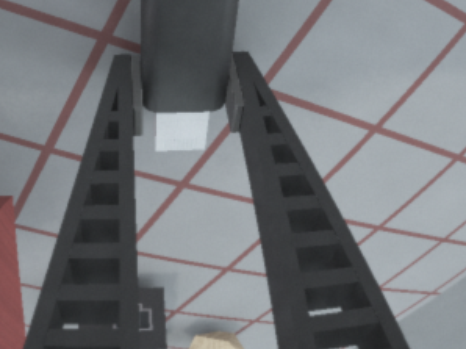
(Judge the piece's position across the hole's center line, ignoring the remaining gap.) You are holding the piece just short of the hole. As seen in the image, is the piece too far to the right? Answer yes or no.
Yes

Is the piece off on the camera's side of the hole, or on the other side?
the other side

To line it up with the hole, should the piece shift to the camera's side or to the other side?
the camera's side
